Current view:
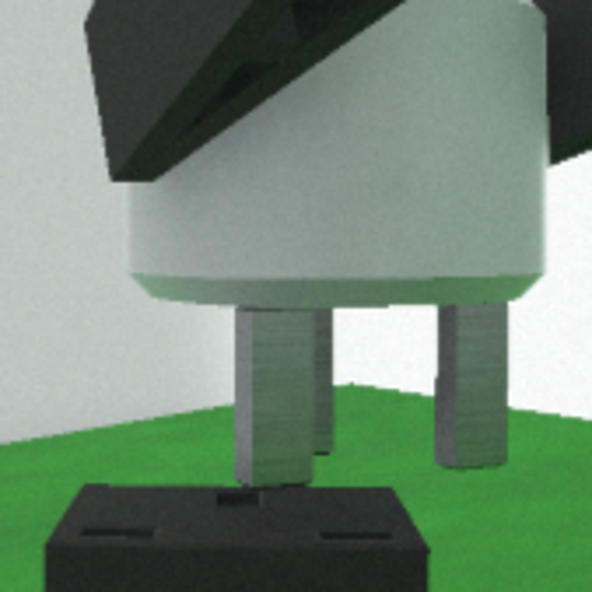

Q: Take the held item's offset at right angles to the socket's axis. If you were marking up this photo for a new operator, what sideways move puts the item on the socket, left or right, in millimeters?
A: Left, 10 mm

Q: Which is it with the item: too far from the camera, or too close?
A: Too far from the camera, 8 mm.

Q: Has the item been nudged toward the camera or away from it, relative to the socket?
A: Away from it
